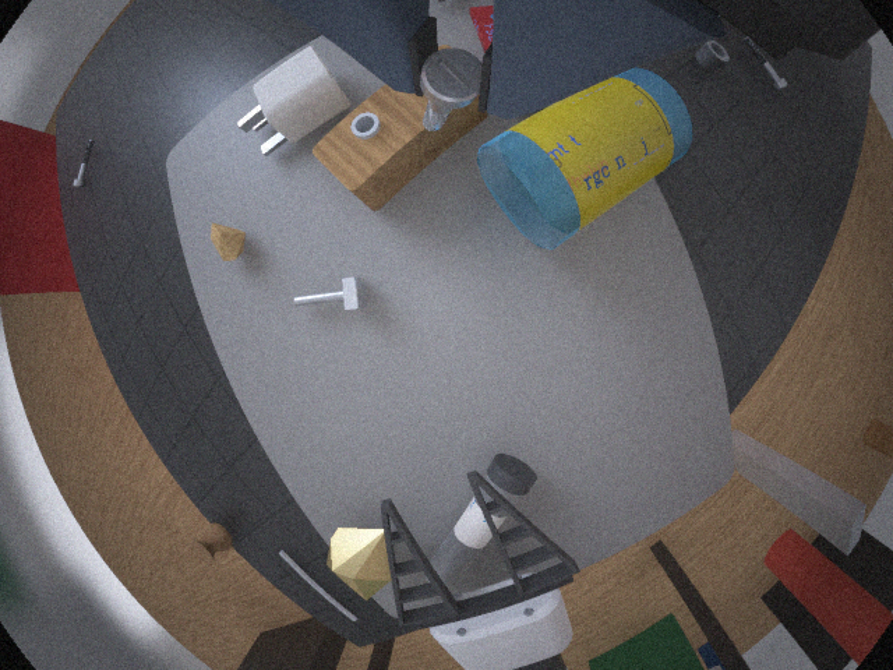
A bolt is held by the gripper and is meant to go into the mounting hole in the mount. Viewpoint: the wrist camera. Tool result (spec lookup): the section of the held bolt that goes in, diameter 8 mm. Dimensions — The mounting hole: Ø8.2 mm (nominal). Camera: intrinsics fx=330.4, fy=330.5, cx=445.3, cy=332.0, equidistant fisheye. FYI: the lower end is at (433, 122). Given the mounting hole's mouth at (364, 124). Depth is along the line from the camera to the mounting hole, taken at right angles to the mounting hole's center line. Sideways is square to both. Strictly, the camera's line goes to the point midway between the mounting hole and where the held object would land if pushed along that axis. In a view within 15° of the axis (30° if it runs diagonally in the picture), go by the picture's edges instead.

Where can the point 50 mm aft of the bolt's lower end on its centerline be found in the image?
(453, 75)
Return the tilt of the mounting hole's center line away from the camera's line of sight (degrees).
35 deg
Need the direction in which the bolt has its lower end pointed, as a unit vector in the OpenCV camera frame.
[-0.13, -0.38, 0.92]
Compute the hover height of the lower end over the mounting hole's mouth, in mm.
5.4 mm
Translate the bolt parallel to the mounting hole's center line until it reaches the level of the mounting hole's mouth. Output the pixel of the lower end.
(434, 128)
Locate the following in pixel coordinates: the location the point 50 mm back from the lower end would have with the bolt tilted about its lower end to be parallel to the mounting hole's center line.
(412, 31)
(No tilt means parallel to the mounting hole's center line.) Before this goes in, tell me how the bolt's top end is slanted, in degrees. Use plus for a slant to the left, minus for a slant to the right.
-5°
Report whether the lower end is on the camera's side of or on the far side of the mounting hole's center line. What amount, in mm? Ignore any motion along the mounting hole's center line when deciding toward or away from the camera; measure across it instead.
Camera's side, 15.2 mm
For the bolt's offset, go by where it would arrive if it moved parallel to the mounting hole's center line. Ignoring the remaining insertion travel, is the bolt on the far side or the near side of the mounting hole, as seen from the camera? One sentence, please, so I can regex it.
It is on the near side.
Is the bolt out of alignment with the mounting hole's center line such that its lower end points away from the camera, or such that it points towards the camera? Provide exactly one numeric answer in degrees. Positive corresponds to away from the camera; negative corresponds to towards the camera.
+20
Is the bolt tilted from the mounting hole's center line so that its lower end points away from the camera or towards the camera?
Away
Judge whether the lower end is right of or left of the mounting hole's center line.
Right
